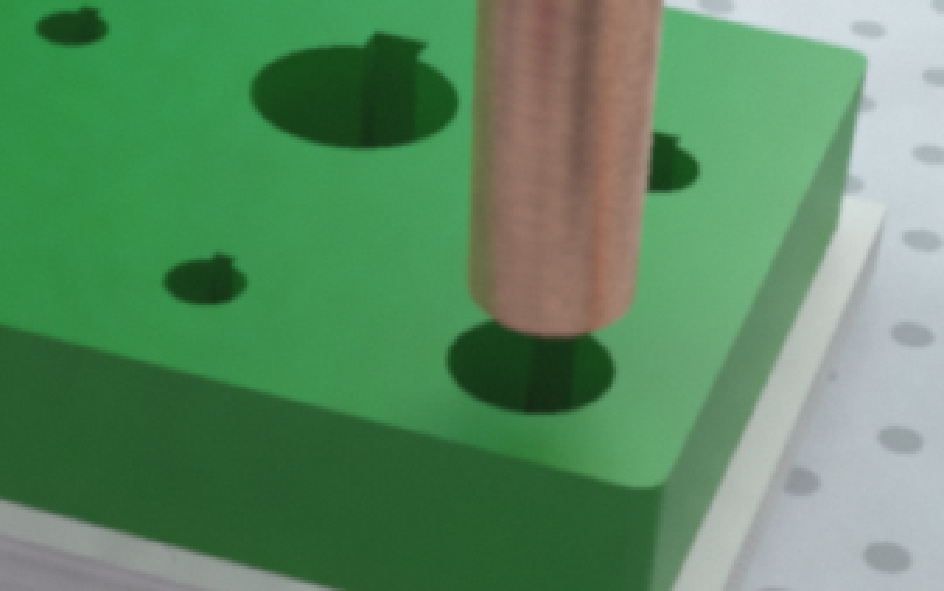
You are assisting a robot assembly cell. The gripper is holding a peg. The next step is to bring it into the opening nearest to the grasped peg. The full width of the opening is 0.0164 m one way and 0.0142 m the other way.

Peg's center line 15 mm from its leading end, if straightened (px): (566, 125)
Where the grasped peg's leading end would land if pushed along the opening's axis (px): (543, 372)
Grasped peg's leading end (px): (551, 293)
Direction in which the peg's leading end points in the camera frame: [-0.07, 0.68, 0.73]
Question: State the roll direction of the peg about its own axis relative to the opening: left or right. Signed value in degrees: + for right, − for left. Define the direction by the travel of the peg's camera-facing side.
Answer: 0
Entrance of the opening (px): (531, 364)
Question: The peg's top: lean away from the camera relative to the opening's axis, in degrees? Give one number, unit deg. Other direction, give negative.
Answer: -2
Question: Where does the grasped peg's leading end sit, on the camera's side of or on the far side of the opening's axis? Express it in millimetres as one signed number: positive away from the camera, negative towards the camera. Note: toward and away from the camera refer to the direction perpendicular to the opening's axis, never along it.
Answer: -0.9
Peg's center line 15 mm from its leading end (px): (561, 128)
